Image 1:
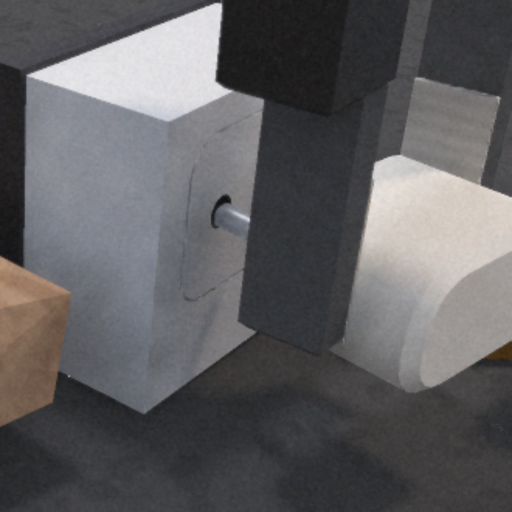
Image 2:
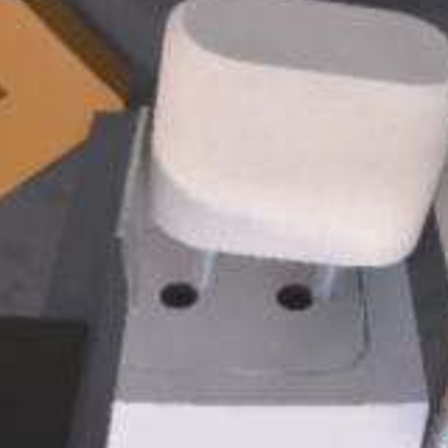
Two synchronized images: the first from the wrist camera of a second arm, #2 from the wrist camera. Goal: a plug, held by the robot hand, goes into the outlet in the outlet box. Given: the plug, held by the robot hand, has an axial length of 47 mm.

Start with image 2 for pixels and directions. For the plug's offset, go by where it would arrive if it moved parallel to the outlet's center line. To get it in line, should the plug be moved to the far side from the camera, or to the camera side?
To the far side from the camera, 2.2 mm.
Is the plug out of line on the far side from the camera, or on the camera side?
On the camera side, 2.2 mm.
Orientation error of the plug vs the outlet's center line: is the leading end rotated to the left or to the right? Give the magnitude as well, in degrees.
9 degrees left
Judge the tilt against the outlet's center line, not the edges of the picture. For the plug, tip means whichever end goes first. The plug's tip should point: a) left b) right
b
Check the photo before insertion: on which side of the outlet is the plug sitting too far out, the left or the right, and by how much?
The right, 4.5 mm
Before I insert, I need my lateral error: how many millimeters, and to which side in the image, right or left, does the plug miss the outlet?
4.5 mm, right
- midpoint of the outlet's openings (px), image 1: [249, 194]
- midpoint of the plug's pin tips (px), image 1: [257, 199]
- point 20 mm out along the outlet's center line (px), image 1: [347, 229]
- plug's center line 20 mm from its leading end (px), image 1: [348, 240]
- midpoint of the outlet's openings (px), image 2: [237, 296]
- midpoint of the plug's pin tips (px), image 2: [264, 288]
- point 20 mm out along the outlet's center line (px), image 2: [234, 204]
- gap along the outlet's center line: 4.2 mm
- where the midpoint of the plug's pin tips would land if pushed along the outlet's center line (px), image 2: [264, 306]
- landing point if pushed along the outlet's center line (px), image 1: [237, 192]
